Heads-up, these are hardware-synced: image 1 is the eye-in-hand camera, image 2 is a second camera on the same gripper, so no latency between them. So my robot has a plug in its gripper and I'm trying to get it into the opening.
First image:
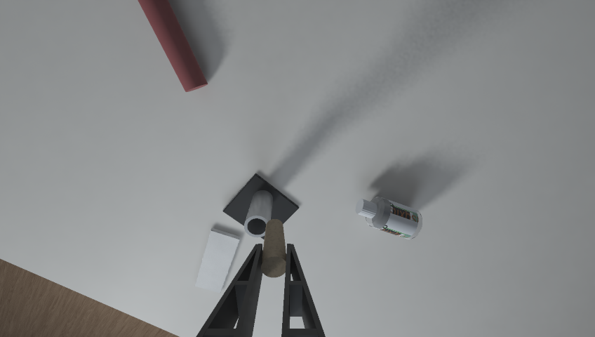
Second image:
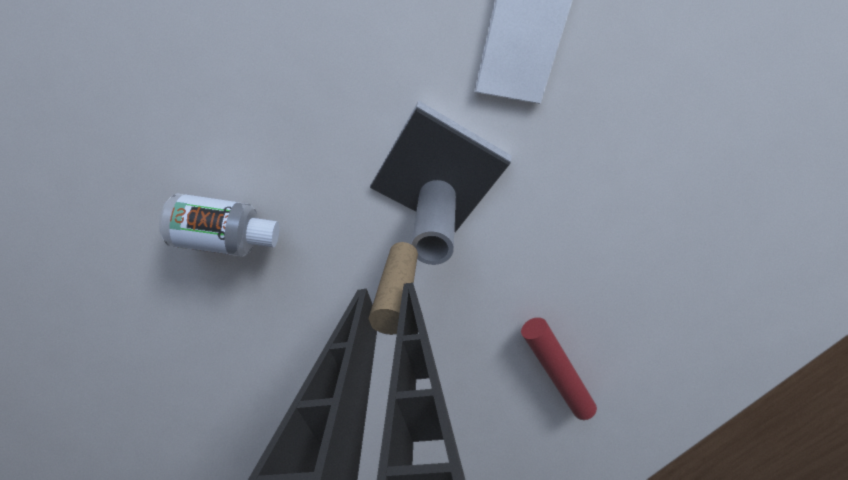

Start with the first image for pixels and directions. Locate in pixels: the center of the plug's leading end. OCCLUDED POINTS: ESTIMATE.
(274, 226)
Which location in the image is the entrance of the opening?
(256, 226)
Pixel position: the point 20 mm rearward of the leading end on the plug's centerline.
(274, 245)
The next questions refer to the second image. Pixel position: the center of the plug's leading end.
(403, 253)
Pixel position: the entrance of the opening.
(432, 248)
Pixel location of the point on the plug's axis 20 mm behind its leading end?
(395, 286)
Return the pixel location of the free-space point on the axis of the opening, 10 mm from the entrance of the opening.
(430, 264)
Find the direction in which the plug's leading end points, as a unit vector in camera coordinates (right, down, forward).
[0.12, -0.63, 0.77]
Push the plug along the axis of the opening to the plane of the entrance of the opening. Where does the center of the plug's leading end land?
(403, 252)
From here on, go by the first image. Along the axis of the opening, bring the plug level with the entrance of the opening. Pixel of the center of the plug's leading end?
(274, 226)
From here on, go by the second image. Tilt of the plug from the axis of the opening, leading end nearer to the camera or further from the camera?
Nearer
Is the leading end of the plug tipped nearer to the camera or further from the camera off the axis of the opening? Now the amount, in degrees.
2 degrees nearer
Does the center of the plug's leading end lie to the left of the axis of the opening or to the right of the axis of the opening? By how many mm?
11 mm left
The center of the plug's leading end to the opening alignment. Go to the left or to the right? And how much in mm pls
11 mm right
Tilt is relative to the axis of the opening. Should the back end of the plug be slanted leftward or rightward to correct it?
It should be slanted rightward.
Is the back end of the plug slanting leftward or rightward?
It slants leftward.
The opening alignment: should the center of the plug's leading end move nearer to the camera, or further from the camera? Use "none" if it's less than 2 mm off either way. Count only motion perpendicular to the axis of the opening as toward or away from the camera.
Nearer
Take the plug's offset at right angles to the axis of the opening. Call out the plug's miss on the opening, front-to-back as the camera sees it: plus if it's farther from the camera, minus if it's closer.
+4 mm
